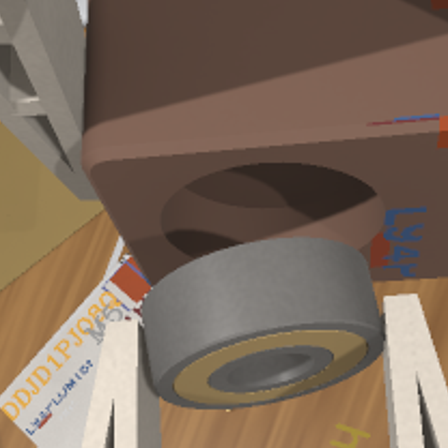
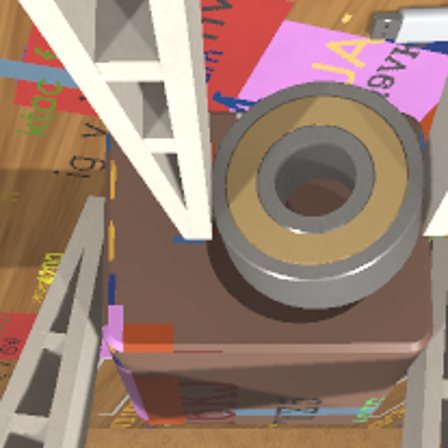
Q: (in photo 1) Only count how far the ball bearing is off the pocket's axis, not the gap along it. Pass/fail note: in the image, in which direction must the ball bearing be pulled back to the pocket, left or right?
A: Right

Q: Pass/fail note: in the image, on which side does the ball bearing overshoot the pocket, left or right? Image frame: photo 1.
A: Left

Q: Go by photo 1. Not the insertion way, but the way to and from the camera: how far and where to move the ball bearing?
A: 1.5 mm farther from the camera

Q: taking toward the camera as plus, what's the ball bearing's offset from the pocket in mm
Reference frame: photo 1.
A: +1.5 mm

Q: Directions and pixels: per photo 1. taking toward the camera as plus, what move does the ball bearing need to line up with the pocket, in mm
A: -1.5 mm

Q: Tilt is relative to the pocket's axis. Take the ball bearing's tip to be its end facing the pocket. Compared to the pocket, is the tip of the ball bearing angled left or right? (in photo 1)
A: Left.

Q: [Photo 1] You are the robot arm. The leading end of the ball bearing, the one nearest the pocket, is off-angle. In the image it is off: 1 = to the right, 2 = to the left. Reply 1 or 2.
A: 2

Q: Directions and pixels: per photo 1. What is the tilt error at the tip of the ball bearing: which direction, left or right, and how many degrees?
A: Left, 11°
